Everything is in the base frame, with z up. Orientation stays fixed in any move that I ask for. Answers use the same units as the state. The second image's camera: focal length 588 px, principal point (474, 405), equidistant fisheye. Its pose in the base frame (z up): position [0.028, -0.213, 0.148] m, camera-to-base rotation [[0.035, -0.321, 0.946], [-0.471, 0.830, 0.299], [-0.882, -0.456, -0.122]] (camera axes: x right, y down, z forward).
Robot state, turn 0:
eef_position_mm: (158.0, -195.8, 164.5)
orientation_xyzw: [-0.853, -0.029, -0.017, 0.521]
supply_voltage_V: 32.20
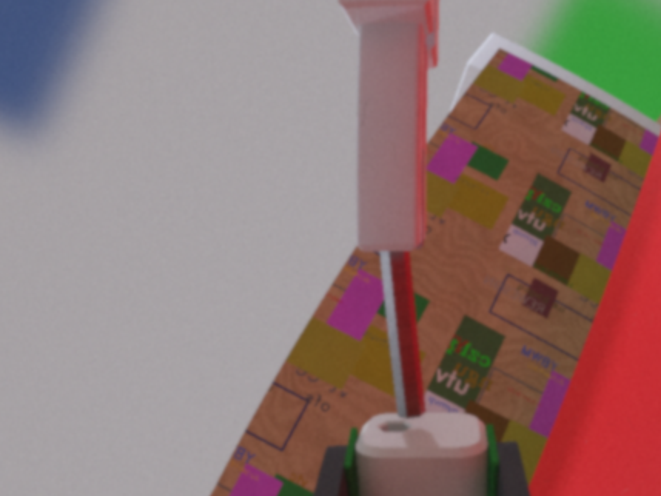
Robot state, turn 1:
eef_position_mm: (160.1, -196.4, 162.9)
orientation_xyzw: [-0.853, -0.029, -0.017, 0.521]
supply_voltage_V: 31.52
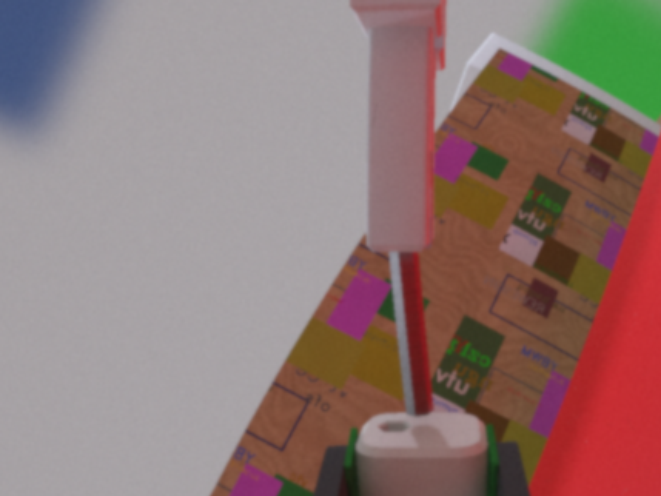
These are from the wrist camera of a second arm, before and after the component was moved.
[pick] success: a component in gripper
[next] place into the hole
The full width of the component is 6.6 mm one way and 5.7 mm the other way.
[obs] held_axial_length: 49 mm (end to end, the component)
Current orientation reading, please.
[-0.853, -0.029, -0.017, 0.521]
